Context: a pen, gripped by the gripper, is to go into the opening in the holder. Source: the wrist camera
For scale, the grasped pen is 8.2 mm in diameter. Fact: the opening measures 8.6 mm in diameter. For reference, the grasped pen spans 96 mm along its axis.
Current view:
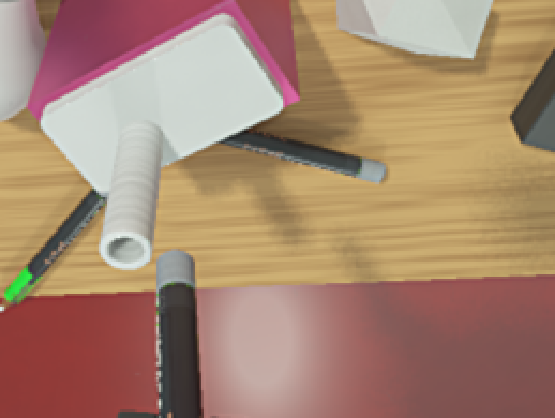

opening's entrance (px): (125, 251)
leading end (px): (175, 259)
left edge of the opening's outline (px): (107, 249)
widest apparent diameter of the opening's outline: 37 px
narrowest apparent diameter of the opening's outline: 26 px
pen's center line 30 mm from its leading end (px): (179, 380)
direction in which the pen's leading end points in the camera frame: [-0.01, -0.63, 0.77]
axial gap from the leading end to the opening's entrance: 12.8 mm
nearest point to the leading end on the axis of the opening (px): (119, 292)
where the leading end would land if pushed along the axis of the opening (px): (178, 219)
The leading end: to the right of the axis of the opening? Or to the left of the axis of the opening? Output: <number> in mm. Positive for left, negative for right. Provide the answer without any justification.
-11.2
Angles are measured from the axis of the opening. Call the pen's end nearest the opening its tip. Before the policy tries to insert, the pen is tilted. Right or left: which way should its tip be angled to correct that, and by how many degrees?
Right, 5 degrees
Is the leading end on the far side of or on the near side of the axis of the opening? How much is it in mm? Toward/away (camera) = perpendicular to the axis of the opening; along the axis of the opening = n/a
near side, 12.0 mm
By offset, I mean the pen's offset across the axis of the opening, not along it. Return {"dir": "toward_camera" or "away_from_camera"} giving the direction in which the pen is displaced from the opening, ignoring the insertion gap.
{"dir": "toward_camera"}
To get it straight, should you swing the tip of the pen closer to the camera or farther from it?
farther
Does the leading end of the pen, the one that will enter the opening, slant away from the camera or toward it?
toward
